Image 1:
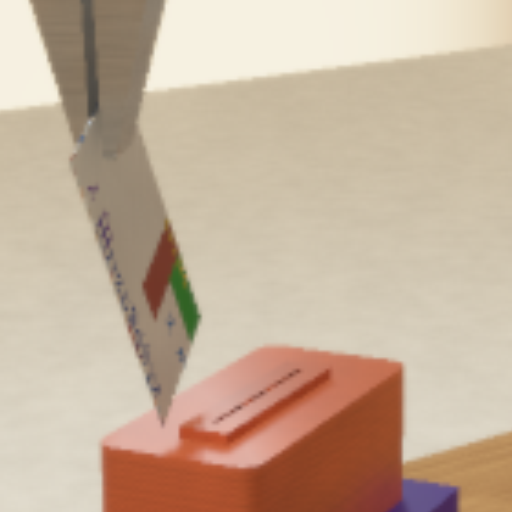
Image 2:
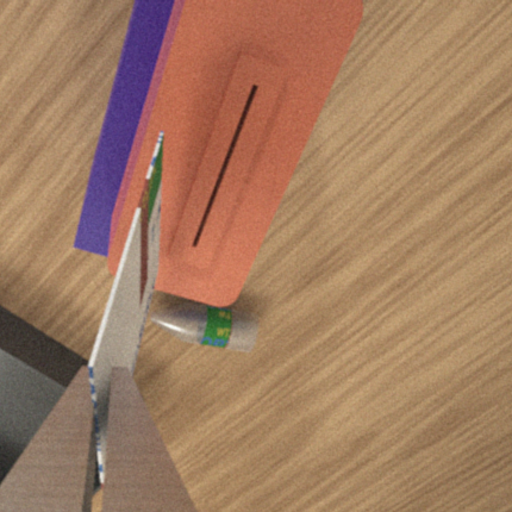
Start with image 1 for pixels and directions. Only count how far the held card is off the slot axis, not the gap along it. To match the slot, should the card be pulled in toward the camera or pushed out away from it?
Pushed out

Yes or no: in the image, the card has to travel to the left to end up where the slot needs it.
No

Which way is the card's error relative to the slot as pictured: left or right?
Left

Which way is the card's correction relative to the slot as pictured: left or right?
Right

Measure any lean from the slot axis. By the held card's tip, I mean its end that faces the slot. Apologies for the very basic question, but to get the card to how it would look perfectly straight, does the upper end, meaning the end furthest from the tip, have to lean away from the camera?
Yes

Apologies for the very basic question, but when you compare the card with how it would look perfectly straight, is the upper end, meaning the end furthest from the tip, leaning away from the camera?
No

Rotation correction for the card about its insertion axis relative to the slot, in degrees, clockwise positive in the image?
+15

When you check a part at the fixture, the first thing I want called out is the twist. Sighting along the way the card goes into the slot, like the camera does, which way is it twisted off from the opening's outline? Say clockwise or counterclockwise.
counterclockwise

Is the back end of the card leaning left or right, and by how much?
Left, 14°

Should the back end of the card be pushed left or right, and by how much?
Right, 14°
